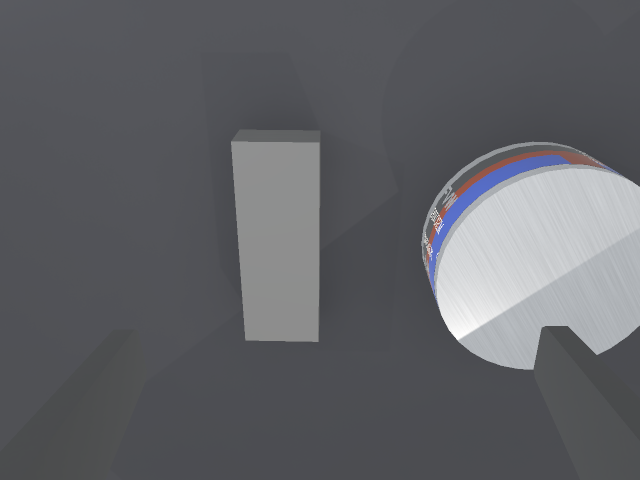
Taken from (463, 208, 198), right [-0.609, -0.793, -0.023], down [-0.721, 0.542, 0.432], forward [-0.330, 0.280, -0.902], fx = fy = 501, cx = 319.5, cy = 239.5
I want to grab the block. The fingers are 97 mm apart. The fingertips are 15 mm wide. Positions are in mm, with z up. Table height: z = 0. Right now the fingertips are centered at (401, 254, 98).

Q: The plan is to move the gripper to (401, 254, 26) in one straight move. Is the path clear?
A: No.

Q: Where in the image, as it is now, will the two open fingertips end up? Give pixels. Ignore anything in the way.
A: (208, 230) and (465, 226)
